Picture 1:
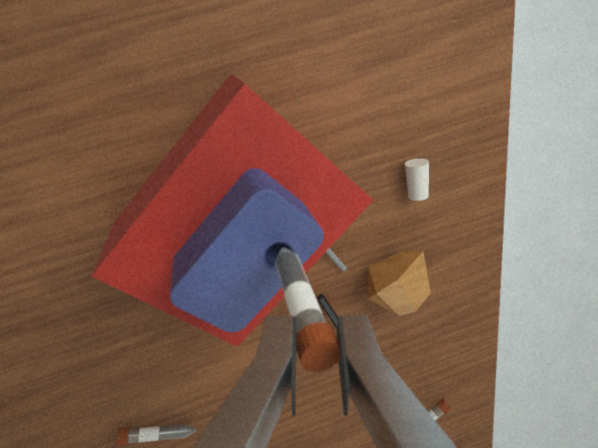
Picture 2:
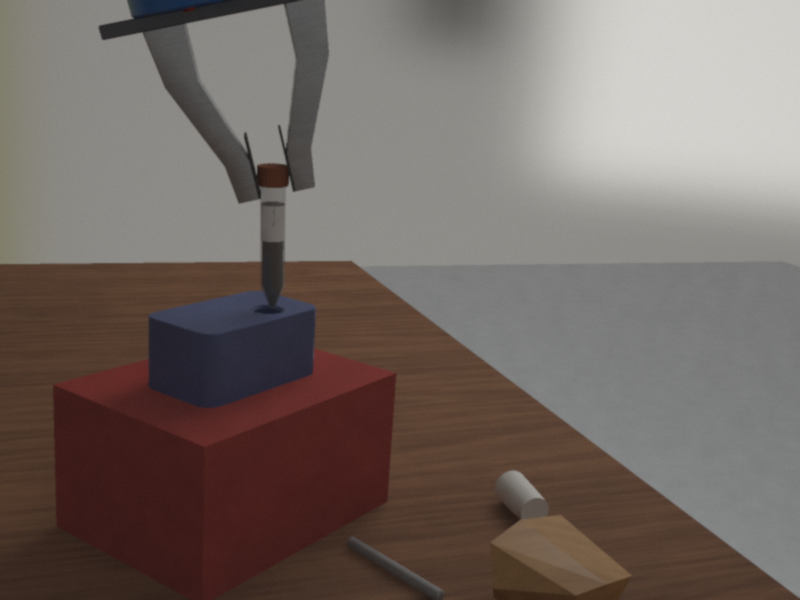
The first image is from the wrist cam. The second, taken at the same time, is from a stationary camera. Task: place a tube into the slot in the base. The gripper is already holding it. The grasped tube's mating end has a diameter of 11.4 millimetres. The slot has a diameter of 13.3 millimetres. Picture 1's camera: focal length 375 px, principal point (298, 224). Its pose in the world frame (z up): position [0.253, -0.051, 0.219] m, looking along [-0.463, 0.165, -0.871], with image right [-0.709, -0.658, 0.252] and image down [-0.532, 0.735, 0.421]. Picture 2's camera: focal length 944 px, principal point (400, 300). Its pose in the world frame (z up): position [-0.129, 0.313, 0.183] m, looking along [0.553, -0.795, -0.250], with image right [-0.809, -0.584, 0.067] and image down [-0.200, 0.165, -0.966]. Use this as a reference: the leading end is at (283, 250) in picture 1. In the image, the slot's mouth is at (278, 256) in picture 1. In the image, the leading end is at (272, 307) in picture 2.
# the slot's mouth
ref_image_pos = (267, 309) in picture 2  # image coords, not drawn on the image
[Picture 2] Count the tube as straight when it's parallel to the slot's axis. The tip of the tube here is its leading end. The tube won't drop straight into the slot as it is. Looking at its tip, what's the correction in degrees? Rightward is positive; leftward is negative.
-2°

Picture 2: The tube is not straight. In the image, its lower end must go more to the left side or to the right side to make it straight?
left

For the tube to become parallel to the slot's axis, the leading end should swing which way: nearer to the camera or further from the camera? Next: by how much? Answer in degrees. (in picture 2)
nearer, 3°

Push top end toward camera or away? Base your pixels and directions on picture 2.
away

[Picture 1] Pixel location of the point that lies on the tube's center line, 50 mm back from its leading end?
(308, 321)

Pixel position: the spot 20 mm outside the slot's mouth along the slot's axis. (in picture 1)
(288, 278)

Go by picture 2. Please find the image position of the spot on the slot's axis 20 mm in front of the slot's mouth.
(269, 268)

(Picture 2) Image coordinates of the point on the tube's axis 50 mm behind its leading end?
(272, 203)

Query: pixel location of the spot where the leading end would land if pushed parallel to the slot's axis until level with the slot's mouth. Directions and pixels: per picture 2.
(272, 307)

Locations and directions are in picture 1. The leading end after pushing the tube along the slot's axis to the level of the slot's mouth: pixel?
(283, 250)
